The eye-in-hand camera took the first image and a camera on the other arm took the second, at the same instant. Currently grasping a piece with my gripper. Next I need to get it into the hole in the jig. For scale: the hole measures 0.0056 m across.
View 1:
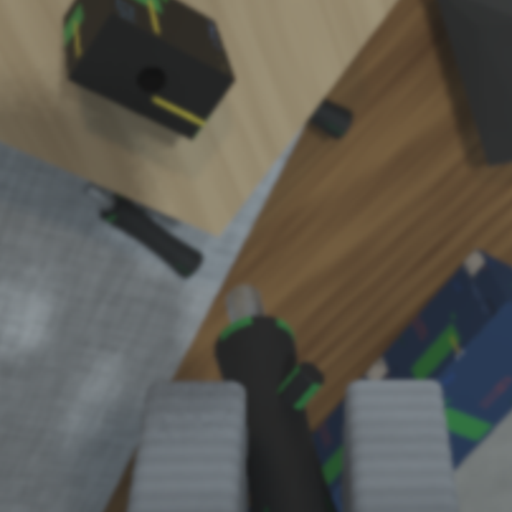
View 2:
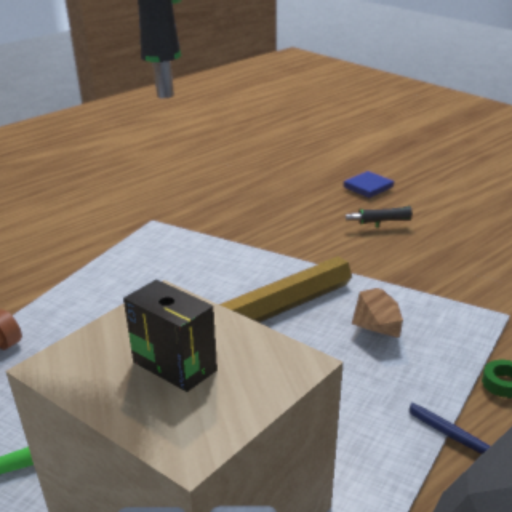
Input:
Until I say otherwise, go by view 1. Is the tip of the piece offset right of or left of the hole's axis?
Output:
right
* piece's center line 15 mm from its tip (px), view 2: [159, 37]
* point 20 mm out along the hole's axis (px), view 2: [160, 249]
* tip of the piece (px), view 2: [165, 95]
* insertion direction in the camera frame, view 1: [-0.27, -0.56, 0.78]
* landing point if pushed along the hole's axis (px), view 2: [184, 301]
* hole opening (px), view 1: [151, 79]
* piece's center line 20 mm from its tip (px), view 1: [266, 397]
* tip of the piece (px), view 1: [243, 297]
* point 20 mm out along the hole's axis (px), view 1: [162, 131]
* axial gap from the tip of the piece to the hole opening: 68.3 mm
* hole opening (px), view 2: [166, 301]
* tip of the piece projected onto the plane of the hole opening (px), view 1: [183, 76]
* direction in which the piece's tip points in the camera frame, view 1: [-0.25, -0.56, 0.79]
